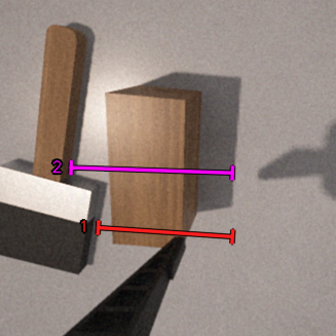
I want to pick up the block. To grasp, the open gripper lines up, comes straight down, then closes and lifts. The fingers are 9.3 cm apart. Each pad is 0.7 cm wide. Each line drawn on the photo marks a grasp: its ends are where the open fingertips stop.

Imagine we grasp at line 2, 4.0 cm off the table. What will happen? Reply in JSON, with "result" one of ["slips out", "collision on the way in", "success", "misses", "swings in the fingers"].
{"result": "success"}
